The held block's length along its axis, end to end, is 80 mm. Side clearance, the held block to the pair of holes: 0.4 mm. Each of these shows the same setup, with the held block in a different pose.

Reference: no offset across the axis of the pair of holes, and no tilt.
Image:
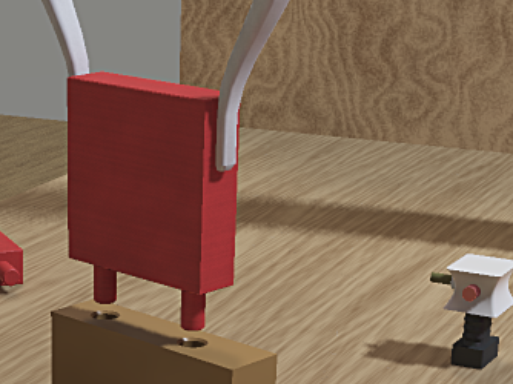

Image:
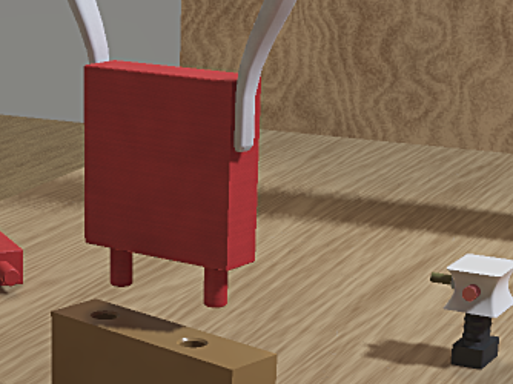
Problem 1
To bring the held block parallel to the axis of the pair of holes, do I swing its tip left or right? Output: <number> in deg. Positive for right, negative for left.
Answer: 0

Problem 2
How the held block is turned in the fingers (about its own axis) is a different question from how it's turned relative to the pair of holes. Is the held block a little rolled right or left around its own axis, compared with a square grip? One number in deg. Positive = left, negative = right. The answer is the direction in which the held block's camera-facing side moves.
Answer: -6

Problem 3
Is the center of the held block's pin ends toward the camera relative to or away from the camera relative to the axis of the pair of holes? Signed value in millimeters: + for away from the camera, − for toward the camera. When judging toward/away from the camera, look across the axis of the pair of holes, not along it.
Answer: 17.9

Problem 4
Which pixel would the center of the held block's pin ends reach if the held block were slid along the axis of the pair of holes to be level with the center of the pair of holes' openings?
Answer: (166,313)

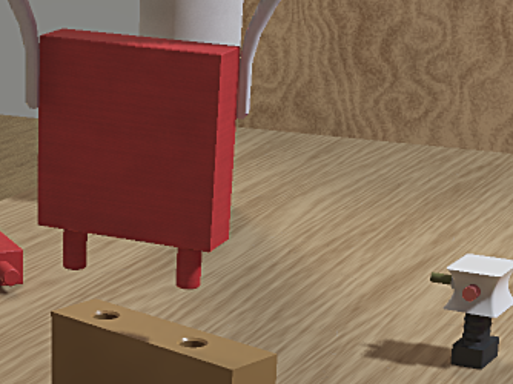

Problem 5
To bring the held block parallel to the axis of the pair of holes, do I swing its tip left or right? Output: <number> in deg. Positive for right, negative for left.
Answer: 1

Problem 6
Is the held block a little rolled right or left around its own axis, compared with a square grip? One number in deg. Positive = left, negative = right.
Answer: 18

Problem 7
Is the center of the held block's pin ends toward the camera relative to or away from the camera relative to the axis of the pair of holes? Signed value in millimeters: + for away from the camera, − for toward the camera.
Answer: -7.1

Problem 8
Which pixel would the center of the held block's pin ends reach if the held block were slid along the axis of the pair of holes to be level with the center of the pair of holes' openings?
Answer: (129,334)

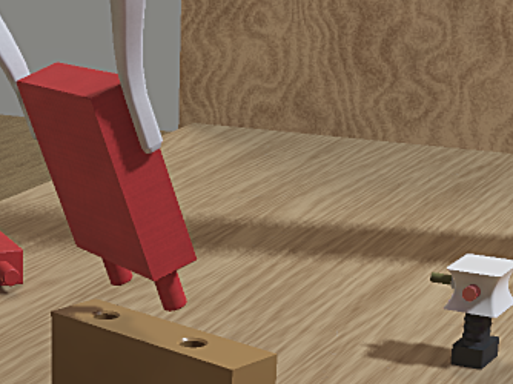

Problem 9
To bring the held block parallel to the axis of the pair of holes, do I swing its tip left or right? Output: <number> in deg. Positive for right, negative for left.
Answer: -19

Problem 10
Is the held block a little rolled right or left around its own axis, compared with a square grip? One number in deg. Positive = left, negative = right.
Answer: 9

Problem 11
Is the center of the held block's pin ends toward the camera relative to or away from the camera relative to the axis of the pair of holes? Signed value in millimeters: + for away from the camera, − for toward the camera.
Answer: -0.1

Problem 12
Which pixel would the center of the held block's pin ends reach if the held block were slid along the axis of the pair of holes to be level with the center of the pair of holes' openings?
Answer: (147,328)

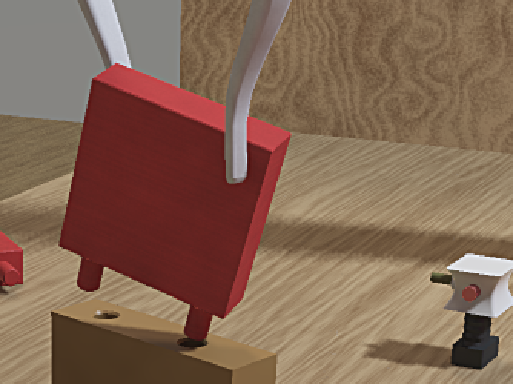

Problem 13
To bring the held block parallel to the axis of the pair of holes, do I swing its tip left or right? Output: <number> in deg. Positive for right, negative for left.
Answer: 11

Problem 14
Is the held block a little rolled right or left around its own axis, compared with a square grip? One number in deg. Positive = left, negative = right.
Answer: -27

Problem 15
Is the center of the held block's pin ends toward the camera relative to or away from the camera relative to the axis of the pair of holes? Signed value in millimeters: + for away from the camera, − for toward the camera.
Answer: -2.3

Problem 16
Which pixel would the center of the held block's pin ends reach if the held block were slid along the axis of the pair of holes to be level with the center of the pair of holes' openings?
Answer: (140,330)

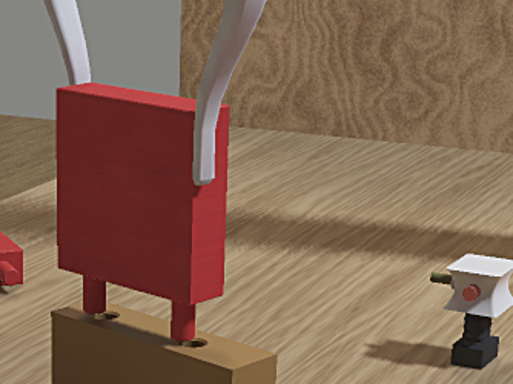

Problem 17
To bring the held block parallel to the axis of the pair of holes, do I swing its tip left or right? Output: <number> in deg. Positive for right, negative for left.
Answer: 0

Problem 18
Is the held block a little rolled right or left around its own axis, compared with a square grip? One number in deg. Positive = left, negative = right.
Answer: -10

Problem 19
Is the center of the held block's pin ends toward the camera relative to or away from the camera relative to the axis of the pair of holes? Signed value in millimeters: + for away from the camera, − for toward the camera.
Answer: -0.6

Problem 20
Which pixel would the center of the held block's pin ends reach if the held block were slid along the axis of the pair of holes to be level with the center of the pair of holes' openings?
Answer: (137,328)

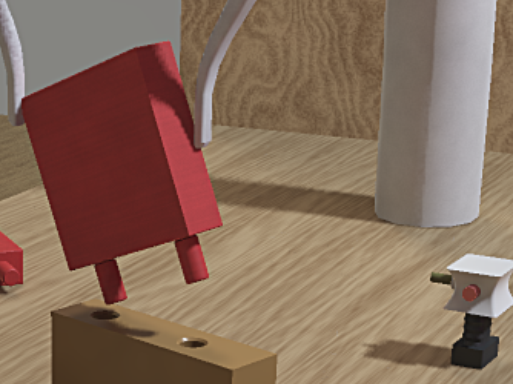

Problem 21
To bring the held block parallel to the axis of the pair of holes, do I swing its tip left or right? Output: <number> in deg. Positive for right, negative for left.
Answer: -17

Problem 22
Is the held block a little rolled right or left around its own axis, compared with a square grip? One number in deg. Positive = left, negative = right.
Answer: 15

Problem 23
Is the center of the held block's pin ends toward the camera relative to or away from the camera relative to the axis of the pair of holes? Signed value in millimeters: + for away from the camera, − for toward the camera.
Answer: 3.9

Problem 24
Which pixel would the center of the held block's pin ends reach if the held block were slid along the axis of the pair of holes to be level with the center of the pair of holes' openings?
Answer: (155,325)

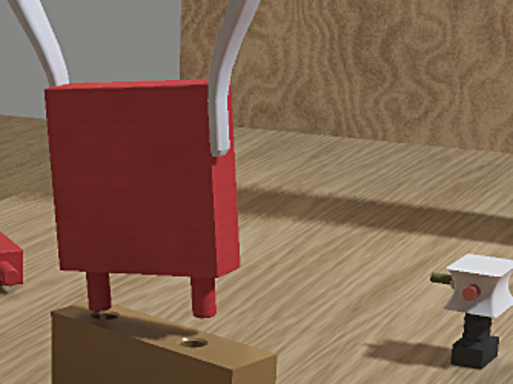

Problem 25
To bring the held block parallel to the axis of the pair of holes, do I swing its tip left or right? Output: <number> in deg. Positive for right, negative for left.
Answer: -5

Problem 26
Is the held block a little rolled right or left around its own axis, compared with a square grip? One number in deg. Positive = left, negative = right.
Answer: -10

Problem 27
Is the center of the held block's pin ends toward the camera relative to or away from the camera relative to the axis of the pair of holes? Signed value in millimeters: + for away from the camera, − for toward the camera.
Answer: 5.0

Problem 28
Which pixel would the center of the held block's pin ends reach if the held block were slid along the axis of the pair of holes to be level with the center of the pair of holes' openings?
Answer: (151,324)
